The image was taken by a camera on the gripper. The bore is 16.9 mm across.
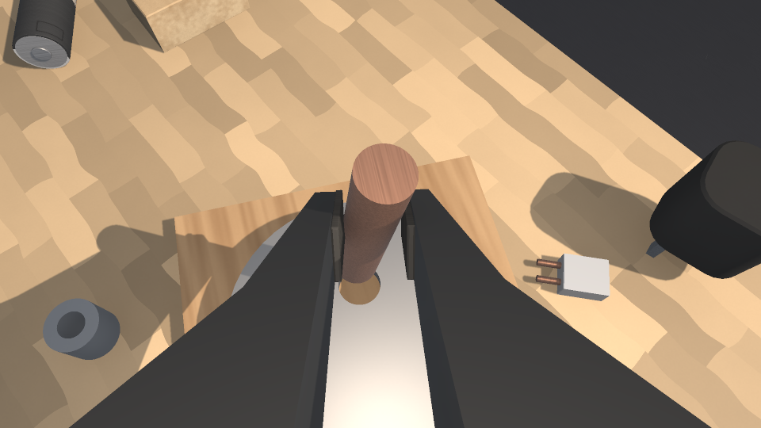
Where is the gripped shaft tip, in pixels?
(356, 263)
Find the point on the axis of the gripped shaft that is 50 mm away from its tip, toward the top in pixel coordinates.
(373, 211)
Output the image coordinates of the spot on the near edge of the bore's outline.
(361, 304)
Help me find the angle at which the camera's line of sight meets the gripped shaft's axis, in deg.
16°
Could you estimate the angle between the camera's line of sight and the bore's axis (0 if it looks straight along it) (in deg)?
17°
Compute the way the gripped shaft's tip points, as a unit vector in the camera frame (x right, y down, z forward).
[-0.13, 0.35, 0.93]
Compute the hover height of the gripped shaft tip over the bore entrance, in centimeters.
3.05 cm
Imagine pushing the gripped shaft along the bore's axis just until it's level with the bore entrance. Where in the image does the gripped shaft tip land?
(358, 288)
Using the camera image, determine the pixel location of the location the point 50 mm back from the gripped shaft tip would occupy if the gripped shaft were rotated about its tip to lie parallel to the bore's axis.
(351, 198)
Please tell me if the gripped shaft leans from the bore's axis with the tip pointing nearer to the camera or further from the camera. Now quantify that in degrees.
further, 4°
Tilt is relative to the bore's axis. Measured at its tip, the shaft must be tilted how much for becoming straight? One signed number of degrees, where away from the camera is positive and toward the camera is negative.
-4°
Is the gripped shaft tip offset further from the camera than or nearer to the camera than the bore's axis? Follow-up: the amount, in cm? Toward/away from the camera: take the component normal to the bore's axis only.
nearer, 0.17 cm
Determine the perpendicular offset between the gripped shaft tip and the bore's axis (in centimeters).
0.17 cm
